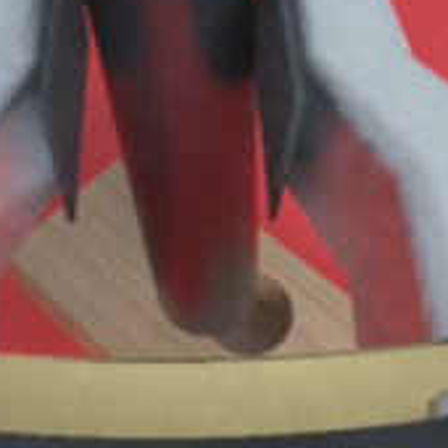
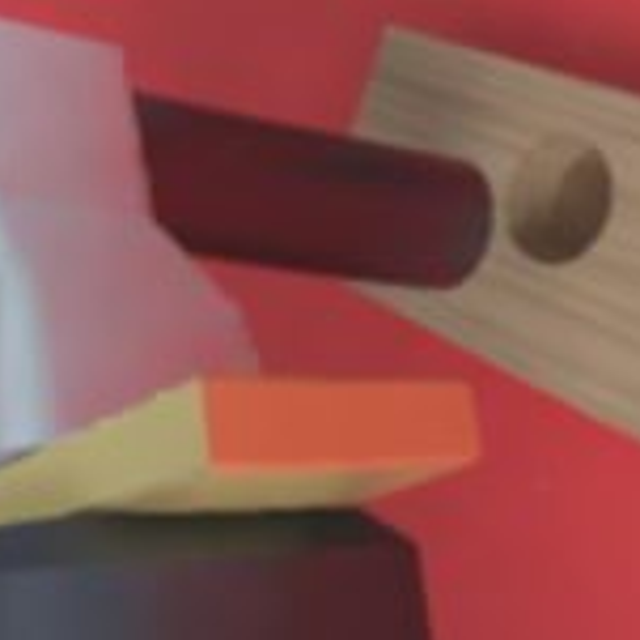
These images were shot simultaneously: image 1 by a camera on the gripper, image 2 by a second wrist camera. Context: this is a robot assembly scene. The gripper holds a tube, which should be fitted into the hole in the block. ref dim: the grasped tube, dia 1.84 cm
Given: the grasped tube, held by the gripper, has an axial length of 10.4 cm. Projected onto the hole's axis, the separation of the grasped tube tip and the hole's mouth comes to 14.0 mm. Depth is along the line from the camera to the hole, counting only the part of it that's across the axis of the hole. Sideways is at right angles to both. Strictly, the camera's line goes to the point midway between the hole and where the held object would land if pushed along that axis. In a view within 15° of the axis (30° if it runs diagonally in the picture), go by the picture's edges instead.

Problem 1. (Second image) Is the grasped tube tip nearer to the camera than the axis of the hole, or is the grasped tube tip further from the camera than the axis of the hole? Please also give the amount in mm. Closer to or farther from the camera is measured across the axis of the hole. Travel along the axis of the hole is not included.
Further, 7.6 mm
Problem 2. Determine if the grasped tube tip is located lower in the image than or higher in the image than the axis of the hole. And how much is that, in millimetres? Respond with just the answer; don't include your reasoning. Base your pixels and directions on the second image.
Lower, 6.0 mm
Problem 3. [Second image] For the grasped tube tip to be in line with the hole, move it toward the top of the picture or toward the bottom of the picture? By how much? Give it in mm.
Up, 6.0 mm
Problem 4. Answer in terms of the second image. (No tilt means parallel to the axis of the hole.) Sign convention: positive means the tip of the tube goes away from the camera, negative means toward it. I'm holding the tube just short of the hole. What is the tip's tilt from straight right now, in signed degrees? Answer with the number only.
-11
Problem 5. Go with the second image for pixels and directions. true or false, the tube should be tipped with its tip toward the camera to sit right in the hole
false
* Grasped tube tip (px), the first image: (207, 290)
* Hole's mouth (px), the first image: (247, 312)
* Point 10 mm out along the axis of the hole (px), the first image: (256, 294)
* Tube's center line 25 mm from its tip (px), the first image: (198, 218)
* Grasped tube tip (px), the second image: (448, 224)
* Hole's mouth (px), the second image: (557, 199)
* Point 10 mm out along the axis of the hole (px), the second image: (517, 191)
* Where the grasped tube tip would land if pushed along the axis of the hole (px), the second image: (507, 234)
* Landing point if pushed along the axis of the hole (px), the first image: (199, 316)
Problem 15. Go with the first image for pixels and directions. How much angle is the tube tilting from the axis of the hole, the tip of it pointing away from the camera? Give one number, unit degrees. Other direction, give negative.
-1
